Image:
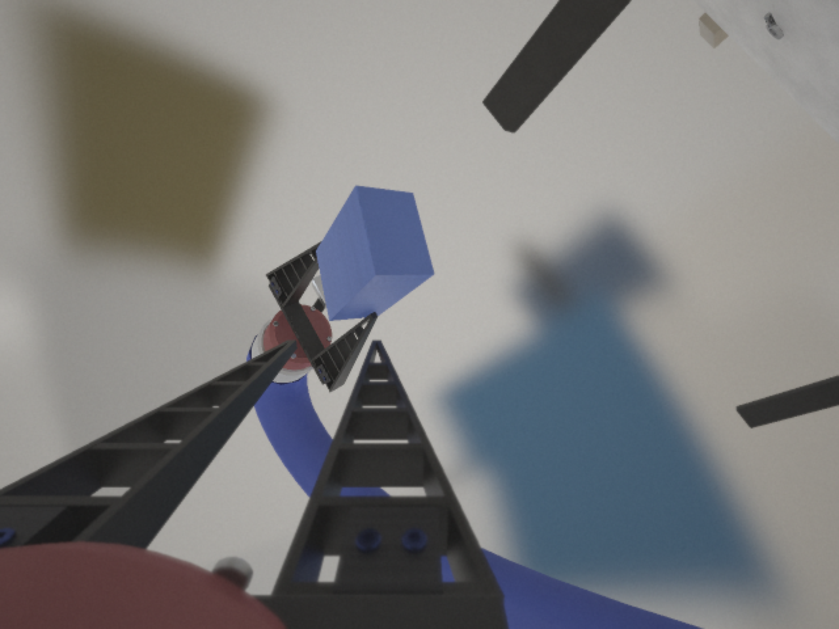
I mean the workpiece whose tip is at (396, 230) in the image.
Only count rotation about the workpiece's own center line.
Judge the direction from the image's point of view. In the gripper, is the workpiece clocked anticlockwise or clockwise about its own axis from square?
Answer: Clockwise
